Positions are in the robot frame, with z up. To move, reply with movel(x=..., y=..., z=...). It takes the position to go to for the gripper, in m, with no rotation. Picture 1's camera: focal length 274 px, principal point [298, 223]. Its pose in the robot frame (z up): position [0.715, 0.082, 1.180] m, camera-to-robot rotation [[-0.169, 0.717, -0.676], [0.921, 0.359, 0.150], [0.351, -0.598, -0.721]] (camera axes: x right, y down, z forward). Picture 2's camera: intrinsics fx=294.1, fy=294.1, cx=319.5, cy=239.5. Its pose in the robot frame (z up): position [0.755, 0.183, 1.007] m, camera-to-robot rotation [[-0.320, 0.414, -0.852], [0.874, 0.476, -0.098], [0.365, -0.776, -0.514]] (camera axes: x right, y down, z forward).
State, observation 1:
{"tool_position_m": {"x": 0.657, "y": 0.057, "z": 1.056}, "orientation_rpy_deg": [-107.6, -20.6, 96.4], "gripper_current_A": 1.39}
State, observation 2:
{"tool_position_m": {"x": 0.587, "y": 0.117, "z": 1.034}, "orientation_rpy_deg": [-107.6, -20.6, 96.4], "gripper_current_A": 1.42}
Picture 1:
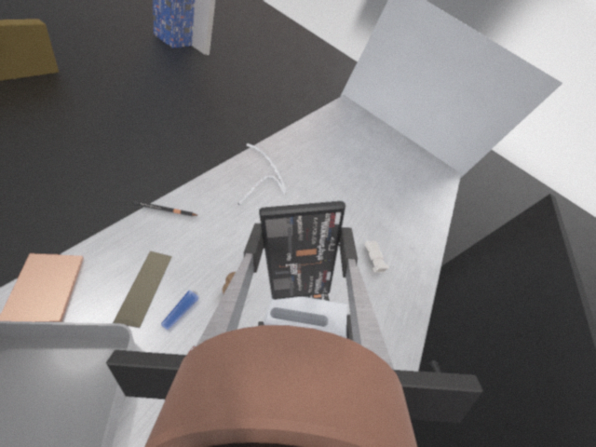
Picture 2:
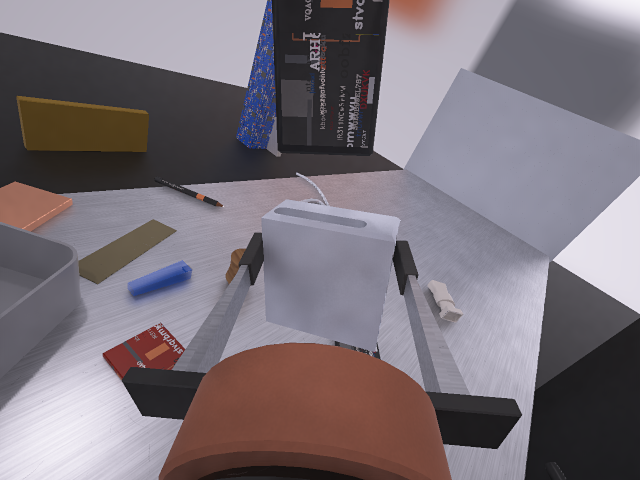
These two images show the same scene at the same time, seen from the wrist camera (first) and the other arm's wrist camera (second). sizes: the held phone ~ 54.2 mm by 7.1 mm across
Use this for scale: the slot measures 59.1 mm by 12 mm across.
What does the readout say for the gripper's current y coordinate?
0.117

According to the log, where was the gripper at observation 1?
{"x": 0.657, "y": 0.057, "z": 1.056}
